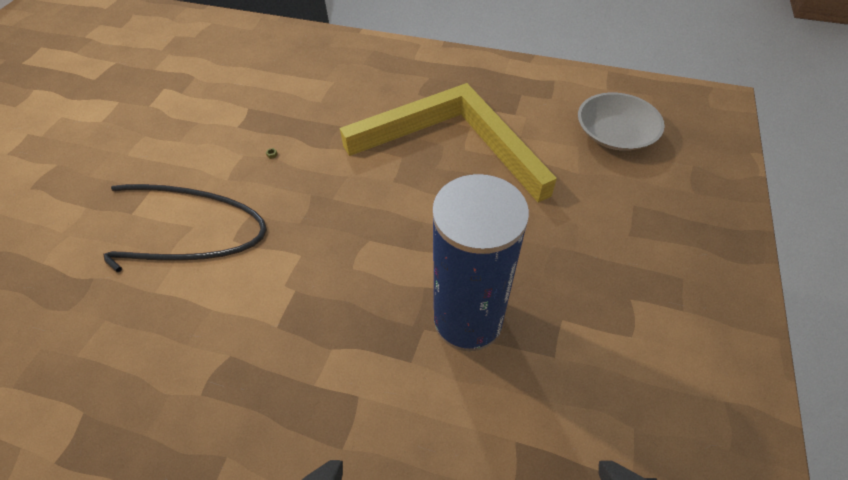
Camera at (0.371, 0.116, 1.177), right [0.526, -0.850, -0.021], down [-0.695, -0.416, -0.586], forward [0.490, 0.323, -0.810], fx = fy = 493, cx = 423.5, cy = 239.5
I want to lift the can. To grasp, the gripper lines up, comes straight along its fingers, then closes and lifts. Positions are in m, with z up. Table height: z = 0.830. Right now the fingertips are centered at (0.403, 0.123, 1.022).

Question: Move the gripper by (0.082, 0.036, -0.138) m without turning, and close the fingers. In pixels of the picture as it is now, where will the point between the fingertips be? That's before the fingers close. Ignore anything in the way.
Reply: (471, 360)

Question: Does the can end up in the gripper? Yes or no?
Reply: No
